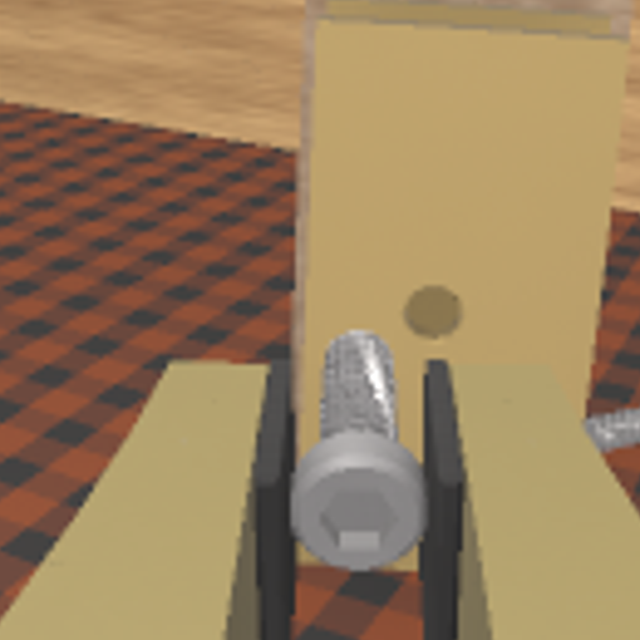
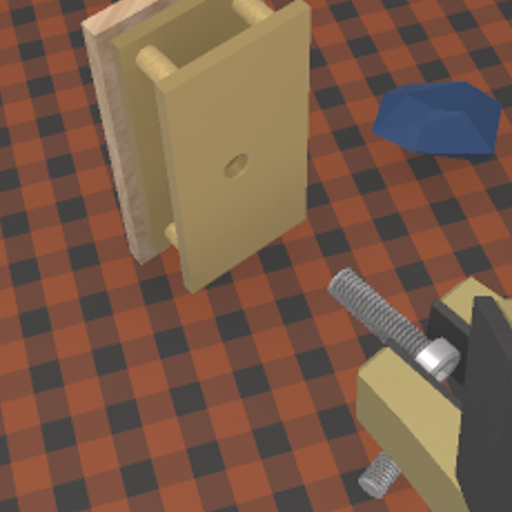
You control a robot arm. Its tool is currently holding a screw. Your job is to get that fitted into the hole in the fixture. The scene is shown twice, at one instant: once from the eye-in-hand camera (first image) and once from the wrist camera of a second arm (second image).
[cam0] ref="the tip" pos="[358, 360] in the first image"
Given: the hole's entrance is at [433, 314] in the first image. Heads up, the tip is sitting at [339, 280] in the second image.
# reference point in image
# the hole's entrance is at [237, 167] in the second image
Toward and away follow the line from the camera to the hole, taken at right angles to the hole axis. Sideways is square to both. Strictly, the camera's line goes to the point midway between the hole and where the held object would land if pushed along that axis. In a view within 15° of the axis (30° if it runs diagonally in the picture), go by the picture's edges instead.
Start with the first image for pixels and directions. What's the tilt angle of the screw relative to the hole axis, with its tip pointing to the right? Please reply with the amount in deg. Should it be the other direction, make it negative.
-3.1
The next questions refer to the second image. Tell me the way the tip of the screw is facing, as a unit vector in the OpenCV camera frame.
[-0.63, -0.60, 0.50]
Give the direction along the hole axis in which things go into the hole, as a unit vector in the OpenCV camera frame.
[-0.58, -0.63, 0.52]
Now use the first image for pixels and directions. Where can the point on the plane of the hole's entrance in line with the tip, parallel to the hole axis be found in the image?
[378, 210]
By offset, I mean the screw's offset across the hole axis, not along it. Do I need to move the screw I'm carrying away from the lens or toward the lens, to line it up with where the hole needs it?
I need to move it away from the lens.
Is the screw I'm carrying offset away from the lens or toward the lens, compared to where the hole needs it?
It's offset toward the lens.
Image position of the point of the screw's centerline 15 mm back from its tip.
[358, 448]
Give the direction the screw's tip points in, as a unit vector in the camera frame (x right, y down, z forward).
[0.01, -0.35, 0.94]
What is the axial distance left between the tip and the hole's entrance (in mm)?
40
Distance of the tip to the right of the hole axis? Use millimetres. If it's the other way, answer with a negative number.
-7
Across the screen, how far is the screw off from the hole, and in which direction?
7 mm to the left
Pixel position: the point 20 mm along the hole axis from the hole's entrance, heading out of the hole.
[433, 391]
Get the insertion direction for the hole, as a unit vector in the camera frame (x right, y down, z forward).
[0.06, -0.34, 0.94]
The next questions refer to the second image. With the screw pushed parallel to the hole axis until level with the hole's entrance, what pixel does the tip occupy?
[206, 146]
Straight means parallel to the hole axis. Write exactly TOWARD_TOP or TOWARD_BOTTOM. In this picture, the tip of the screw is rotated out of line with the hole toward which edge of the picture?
TOWARD_BOTTOM
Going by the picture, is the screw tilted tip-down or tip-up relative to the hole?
tip-down
